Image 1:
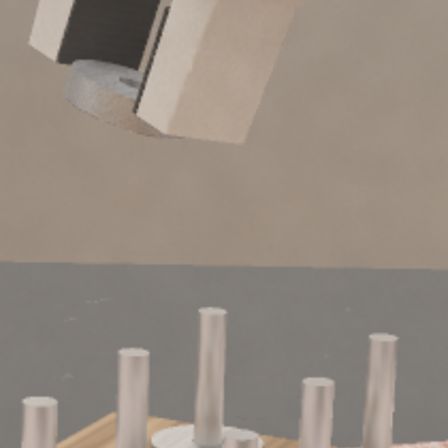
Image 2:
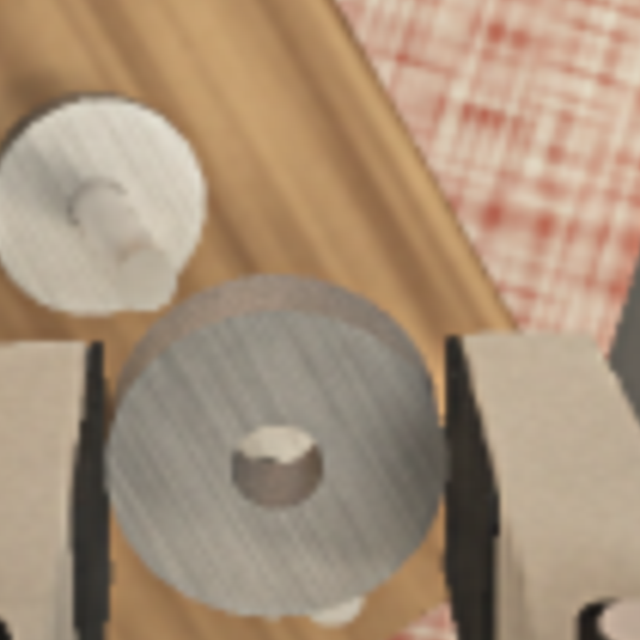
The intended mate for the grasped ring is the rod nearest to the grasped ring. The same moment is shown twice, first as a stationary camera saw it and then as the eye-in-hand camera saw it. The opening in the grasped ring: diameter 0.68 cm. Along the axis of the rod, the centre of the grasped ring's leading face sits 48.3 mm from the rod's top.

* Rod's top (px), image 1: (133, 352)
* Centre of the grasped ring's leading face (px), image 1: (126, 114)
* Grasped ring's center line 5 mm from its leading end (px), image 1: (134, 90)
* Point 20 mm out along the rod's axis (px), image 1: (136, 255)
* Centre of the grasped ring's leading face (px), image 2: (274, 423)
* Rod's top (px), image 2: (146, 281)
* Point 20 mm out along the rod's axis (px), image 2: (187, 343)
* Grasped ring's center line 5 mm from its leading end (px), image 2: (276, 458)
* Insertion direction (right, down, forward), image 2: [-0.24, -0.08, 0.97]
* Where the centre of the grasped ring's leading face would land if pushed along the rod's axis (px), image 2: (155, 254)
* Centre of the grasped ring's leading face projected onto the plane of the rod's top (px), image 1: (120, 353)
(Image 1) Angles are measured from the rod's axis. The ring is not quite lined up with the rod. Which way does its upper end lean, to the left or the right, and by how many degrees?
To the right, 15.3°
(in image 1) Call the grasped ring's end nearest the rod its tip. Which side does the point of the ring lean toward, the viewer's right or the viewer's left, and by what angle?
The viewer's left, 15.3°
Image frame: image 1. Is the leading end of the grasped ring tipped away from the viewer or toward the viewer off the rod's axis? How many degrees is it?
4.6° away
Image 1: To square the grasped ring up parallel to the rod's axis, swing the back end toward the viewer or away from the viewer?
Away
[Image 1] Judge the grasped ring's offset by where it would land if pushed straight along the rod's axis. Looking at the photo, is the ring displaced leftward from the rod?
Yes
